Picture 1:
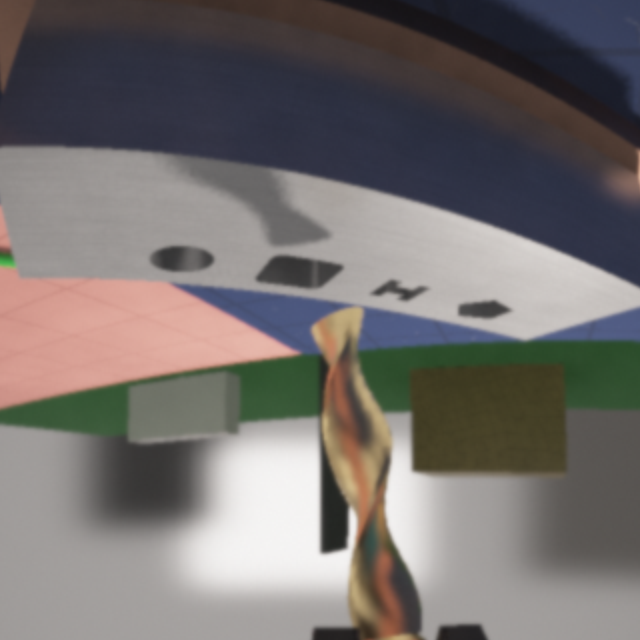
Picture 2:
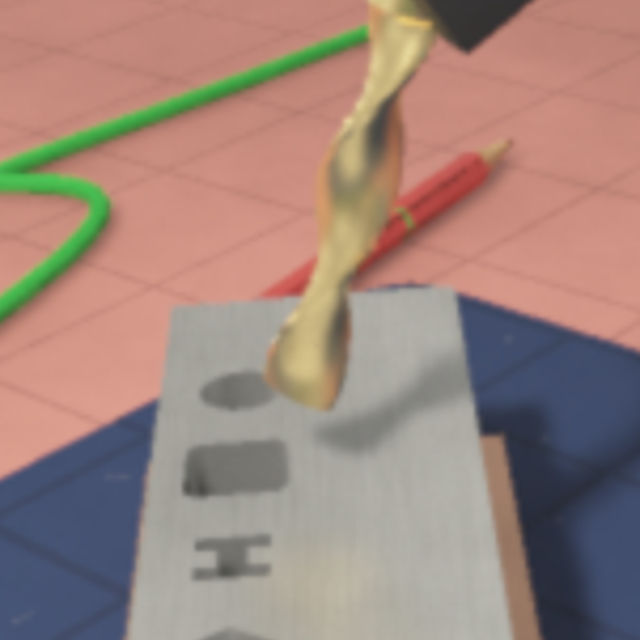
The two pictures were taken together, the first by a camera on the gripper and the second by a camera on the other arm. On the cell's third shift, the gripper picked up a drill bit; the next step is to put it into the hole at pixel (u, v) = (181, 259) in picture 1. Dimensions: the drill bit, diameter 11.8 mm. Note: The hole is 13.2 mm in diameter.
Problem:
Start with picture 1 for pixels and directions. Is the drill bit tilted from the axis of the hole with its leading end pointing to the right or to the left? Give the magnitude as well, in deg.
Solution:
left, 6°
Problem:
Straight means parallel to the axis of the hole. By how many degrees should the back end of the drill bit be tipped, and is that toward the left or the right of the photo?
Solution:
6°, toward the left.
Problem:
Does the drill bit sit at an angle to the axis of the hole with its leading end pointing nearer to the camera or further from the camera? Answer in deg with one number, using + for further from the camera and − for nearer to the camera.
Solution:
17
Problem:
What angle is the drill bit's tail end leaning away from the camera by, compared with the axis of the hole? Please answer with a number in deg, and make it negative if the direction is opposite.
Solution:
-17
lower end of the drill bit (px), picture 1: x=336, y=320
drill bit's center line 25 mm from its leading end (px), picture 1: x=358, y=437
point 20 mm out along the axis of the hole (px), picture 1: x=177, y=353
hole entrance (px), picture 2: x=241, y=390
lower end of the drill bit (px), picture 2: x=298, y=393
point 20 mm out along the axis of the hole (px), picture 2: x=230, y=276
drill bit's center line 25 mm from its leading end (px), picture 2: x=341, y=240
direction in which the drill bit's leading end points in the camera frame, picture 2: [-0.27, 0.92, 0.30]
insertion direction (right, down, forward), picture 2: [0.05, 0.95, 0.32]
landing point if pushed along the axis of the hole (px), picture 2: x=305, y=475
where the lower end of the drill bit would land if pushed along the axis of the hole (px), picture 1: x=335, y=258
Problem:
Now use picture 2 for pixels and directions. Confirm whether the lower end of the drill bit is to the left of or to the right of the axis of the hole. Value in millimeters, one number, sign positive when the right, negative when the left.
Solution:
8.7
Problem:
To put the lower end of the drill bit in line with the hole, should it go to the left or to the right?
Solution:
left
